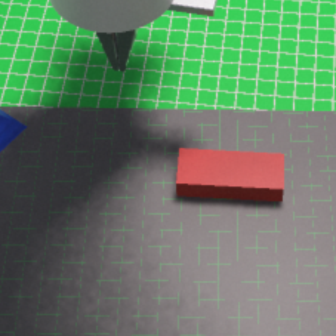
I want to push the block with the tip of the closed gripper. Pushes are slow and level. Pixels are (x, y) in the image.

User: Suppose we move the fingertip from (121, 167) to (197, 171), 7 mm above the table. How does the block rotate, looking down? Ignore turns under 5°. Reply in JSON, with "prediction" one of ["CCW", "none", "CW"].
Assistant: {"prediction": "none"}
